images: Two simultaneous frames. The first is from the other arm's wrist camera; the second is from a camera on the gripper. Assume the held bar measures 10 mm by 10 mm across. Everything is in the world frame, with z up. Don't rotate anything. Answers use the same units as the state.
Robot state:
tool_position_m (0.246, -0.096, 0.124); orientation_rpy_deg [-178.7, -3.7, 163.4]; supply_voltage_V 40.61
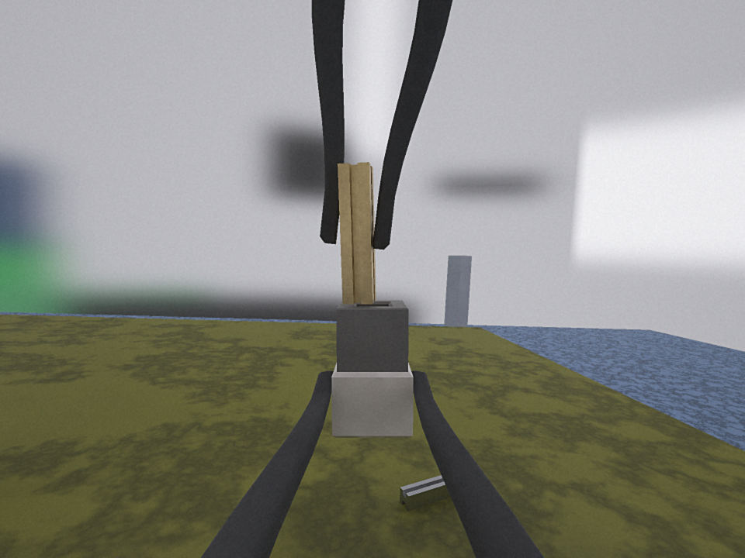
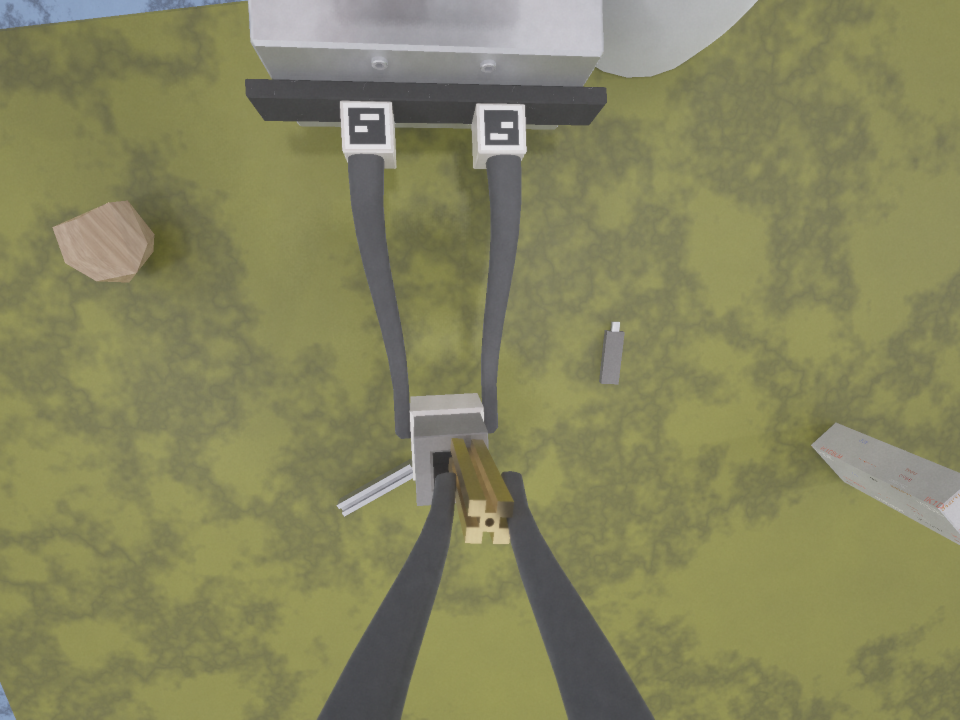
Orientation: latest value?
[-178.7, -3.7, 163.4]
